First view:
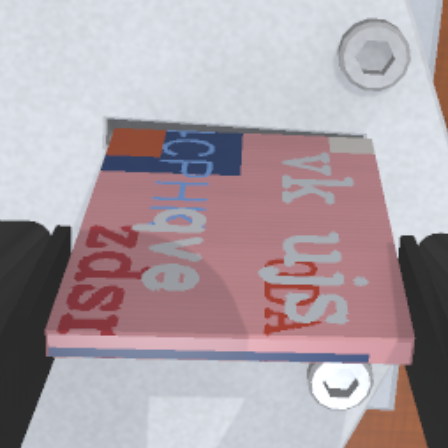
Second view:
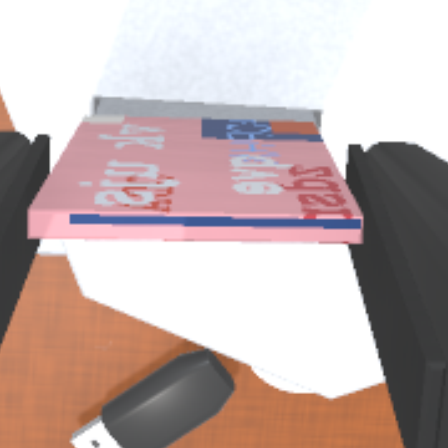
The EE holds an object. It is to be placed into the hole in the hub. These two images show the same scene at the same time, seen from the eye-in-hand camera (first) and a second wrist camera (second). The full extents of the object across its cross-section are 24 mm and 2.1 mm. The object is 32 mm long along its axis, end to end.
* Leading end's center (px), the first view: (244,142)
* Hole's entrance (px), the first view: (235,141)
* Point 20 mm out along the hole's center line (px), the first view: (230,220)
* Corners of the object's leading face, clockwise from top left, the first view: (114,127), (371,137), (369,157), (115,147)
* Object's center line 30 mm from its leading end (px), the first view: (233,331)
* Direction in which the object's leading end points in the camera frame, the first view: [-0.07, -0.37, 0.93]
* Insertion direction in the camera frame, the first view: [-0.08, -0.25, 0.97]
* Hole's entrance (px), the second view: (208,117)
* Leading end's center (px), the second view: (200,127)
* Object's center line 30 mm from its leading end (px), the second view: (198,219)
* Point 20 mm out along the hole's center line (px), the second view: (206,194)
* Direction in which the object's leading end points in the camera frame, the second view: [-0.10, -0.09, 0.99]
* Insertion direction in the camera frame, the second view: [-0.09, -0.21, 0.97]
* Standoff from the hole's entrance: 2 mm
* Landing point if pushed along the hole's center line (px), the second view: (200,121)
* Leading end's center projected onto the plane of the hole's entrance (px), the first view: (244,136)

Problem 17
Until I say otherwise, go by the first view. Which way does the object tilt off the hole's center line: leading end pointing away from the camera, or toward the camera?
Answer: Toward

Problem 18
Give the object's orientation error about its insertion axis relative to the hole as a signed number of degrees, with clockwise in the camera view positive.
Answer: -1.7°

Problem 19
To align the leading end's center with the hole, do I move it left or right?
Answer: Left

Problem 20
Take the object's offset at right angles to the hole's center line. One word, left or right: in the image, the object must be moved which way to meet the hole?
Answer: left
